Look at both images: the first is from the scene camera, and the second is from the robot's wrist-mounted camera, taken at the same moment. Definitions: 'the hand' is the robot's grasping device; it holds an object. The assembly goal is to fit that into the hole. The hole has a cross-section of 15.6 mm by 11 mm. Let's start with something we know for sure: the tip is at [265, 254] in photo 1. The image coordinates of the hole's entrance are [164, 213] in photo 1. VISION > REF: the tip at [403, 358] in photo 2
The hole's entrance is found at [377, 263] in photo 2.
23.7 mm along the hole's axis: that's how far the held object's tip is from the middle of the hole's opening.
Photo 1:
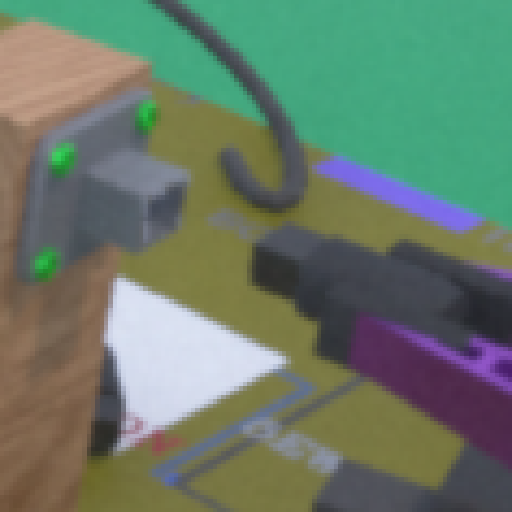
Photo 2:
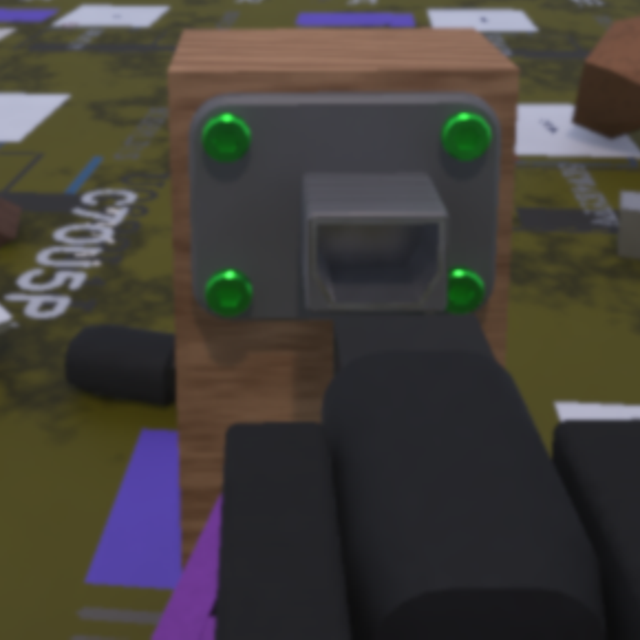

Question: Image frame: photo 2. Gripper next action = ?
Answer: It's lined up and straight, so slide it straight in.
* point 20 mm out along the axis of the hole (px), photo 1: [249, 247]
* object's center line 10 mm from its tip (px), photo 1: [310, 272]
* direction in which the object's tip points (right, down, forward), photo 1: [-0.80, -0.29, 0.52]
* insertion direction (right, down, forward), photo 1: [-0.80, -0.29, 0.52]
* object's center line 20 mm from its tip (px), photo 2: [436, 478]
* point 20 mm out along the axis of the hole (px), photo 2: [398, 341]
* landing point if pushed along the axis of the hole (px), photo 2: [377, 263]
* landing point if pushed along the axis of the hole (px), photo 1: [164, 213]
